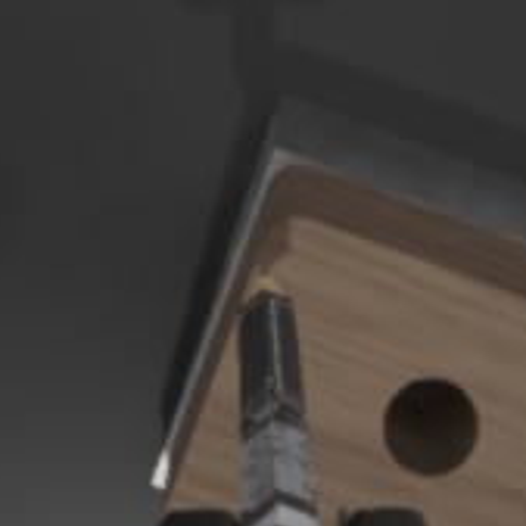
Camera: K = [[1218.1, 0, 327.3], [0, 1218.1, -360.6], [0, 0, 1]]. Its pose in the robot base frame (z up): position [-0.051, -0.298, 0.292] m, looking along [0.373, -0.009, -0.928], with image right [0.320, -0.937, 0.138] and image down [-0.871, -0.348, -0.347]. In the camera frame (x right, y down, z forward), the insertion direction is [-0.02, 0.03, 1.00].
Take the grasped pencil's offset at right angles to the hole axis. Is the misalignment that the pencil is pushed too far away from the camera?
No
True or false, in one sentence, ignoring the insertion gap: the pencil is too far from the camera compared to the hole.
False, it is not too far from the camera.
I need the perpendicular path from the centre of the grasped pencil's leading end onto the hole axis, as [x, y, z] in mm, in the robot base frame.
[-15.3, -38.6, -5.4]
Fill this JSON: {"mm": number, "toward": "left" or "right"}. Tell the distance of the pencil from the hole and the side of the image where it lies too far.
{"mm": 28.4, "toward": "left"}
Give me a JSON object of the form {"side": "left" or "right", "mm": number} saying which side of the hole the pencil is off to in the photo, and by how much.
{"side": "left", "mm": 28.4}
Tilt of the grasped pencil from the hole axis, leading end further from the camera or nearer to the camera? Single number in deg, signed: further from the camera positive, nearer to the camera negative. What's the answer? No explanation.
1
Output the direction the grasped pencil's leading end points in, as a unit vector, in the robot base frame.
[0.30, 0.05, -0.95]
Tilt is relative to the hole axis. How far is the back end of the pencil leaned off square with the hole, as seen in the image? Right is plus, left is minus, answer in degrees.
4°
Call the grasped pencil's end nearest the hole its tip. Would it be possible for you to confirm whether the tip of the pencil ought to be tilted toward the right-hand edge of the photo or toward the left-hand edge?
It ought to be tilted toward the right-hand edge.
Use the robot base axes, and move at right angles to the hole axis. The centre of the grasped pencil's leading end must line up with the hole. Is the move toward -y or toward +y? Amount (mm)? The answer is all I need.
-y, 38.6 mm
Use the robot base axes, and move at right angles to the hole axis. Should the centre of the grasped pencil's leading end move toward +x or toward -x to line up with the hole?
-x
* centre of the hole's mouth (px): [430, 426]
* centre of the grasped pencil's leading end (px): [264, 273]
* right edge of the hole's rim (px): [478, 422]
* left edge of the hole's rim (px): [382, 431]
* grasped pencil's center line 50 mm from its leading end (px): [275, 439]
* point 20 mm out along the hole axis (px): [443, 500]
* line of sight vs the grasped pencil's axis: 25°
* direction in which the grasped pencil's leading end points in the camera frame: [-0.08, 0.05, 1.00]
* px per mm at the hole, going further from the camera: 5.6
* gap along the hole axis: 1.4 mm
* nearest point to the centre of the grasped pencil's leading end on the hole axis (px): [431, 431]
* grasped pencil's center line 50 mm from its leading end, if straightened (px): [253, 445]
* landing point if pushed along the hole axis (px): [264, 270]
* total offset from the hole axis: 41.8 mm
